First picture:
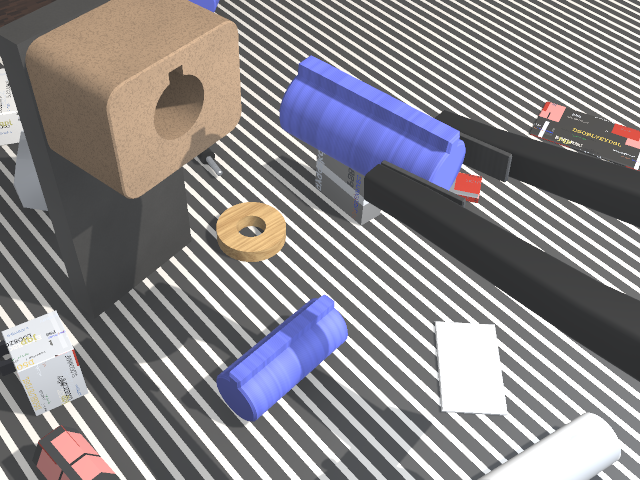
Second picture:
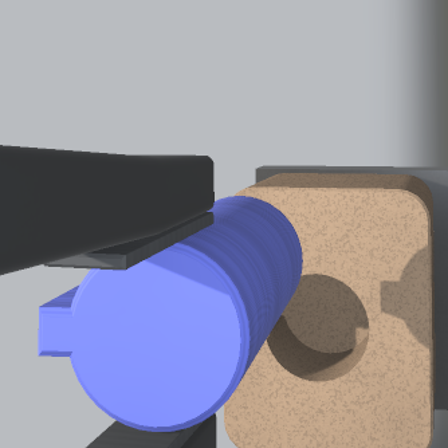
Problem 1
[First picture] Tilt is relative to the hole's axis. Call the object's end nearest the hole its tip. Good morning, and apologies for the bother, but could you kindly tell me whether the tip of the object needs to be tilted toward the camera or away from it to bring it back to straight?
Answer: Away

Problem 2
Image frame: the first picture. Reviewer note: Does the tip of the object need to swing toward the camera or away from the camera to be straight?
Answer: The tip needs to swing 2° away from the camera.

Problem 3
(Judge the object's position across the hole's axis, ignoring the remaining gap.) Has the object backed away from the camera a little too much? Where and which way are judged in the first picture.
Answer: Yes

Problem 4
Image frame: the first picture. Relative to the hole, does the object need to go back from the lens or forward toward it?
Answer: Forward toward the lens, 10.3 mm.

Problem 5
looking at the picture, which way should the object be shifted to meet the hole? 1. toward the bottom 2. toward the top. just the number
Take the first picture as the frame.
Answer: 1
